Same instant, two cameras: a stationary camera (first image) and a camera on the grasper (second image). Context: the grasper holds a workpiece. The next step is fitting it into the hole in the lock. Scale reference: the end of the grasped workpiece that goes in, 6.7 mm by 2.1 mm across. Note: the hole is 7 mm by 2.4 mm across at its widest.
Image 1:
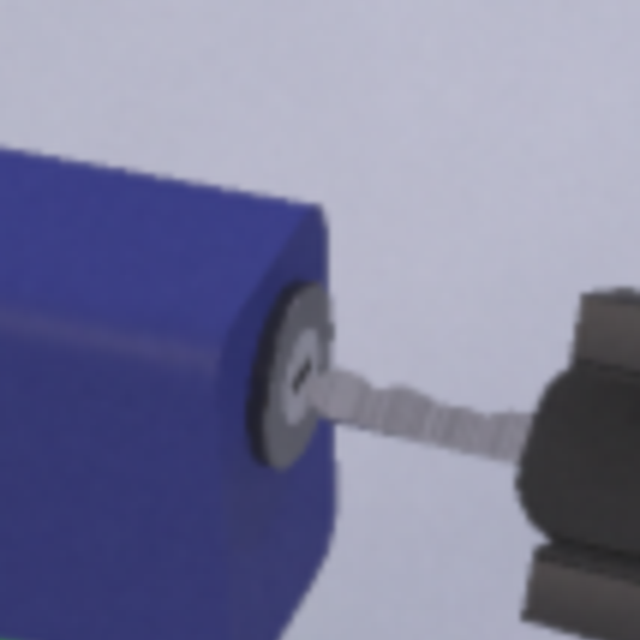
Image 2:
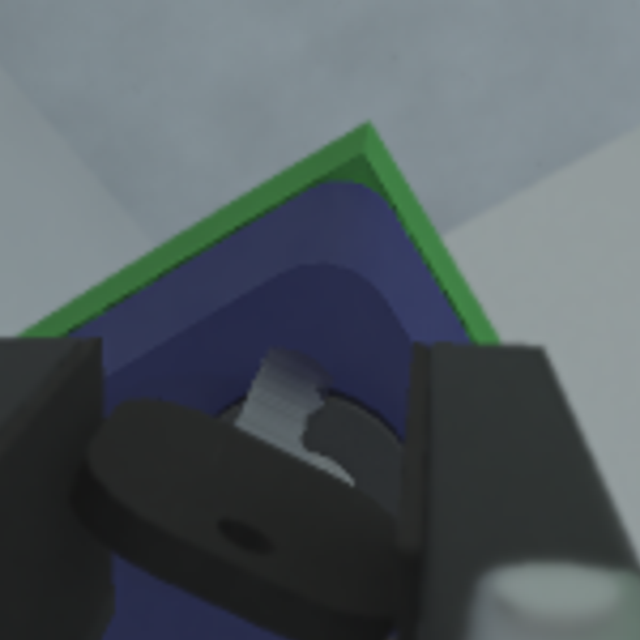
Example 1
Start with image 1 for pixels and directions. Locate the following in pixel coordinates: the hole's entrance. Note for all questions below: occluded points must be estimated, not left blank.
[301, 376]

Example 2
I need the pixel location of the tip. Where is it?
[310, 389]

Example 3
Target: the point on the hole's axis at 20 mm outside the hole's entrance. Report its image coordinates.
[446, 405]

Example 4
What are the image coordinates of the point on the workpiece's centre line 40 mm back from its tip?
[616, 458]

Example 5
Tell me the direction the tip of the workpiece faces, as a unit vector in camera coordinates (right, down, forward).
[-0.94, -0.19, 0.29]

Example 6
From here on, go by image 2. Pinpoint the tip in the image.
[301, 364]

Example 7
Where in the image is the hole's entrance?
[297, 510]

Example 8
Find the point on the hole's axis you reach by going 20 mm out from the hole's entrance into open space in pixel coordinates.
[282, 592]

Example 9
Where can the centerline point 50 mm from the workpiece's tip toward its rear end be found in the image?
[230, 572]

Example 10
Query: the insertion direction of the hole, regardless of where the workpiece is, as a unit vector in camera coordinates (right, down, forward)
[0.03, -0.39, 0.92]

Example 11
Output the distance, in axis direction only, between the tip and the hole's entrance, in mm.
7.0 mm

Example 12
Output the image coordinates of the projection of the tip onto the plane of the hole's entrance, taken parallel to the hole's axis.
[306, 345]

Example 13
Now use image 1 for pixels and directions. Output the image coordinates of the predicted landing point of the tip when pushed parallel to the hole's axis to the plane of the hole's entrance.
[257, 378]

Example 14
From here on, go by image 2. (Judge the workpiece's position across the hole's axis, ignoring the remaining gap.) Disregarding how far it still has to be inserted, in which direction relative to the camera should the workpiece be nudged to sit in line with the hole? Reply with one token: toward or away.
away

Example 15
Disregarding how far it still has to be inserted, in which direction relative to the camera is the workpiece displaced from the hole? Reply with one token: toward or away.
toward

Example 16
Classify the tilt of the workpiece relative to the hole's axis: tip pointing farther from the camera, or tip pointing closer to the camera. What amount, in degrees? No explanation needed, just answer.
Farther, 0.7°

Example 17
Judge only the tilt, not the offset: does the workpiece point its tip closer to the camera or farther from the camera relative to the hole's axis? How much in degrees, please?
Farther, 0.7°

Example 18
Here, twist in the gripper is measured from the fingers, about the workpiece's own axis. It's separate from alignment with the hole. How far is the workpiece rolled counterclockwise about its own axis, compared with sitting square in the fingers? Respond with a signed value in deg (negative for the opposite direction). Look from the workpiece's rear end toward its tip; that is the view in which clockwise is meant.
-26.0

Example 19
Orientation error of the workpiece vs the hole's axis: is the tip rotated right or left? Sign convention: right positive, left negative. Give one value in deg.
+1.5

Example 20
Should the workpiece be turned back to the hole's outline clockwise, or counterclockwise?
clockwise

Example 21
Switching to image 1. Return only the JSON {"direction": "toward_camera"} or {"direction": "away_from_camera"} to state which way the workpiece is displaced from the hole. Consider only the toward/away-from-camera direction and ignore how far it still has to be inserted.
{"direction": "toward_camera"}
